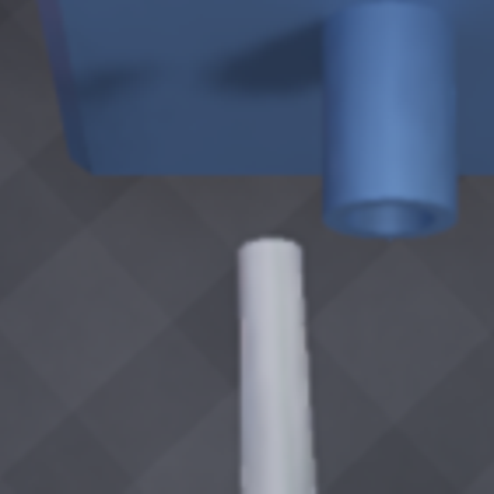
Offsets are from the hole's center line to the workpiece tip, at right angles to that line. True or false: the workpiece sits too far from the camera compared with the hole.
False
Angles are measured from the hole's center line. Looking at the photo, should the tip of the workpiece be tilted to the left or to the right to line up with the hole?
To the right.
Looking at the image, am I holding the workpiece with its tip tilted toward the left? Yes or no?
Yes
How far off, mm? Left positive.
7 mm
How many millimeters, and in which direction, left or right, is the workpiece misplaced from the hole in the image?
7 mm, left
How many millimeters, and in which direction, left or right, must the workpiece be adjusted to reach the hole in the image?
7 mm, right
